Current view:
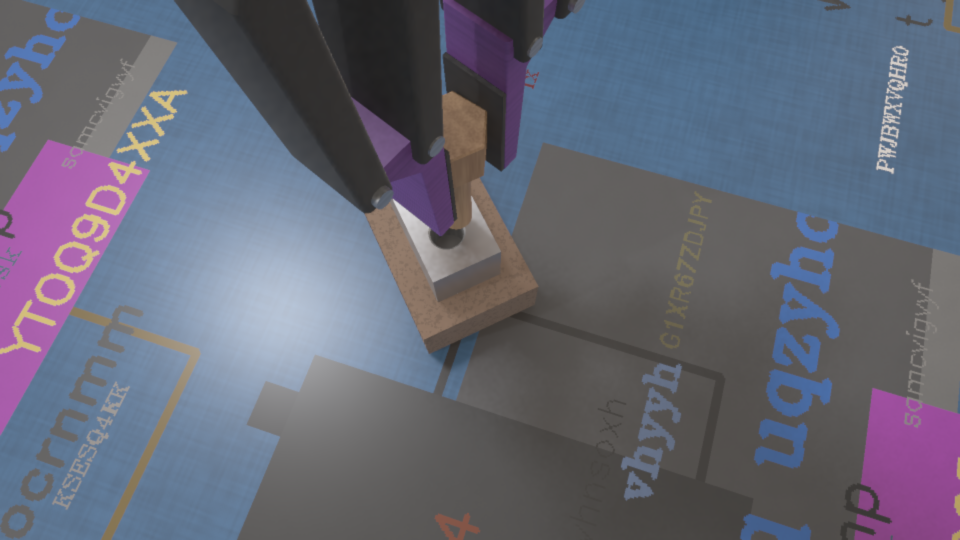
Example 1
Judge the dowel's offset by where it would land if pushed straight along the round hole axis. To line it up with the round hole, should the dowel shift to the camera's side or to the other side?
the camera's side
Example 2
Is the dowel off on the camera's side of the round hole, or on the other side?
the other side
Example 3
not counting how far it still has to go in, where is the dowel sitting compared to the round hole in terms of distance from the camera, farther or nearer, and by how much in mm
farther, 1.9 mm
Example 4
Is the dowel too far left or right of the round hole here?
right
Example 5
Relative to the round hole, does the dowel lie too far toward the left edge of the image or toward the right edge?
It lies too far toward the right edge.
